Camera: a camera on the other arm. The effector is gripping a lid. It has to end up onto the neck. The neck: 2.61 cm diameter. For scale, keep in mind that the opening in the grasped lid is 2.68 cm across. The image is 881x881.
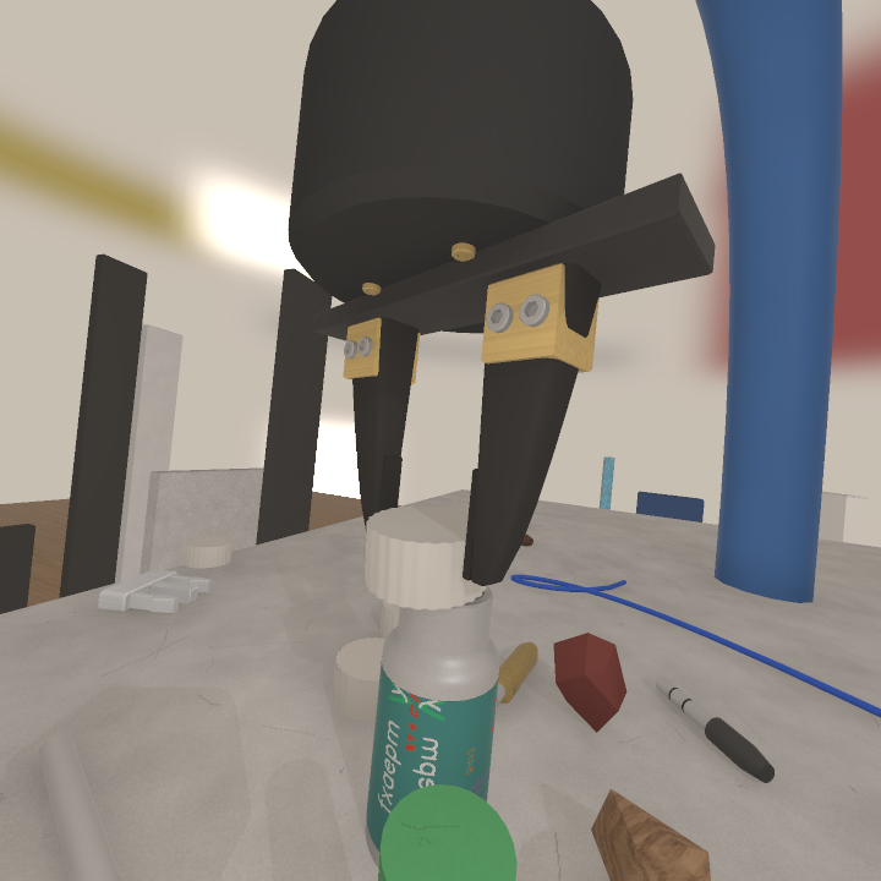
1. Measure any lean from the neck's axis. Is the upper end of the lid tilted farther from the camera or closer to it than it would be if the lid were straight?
closer

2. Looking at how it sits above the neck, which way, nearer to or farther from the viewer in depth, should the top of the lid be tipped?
Away from the viewer
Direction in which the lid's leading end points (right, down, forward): [-0.05, 1.00, 0.09]
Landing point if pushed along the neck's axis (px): (424, 594)
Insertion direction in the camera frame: [-0.10, 1.00, -0.01]
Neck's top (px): (447, 587)
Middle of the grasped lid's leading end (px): (426, 577)

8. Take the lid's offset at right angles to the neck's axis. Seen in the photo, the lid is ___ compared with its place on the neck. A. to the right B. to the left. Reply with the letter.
B

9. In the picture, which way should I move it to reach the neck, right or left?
right

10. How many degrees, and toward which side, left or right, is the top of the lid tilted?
3 degrees, left
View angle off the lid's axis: 65°
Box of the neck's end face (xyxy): [404, 571, 490, 606]
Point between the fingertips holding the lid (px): (423, 557)
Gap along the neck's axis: 4 mm
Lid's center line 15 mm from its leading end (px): (428, 523)
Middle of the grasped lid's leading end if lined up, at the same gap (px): (449, 571)

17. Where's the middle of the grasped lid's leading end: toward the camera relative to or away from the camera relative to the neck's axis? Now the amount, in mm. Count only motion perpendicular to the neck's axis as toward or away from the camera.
Toward, 7 mm

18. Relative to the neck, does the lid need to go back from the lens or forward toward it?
Back from the lens, 7 mm.
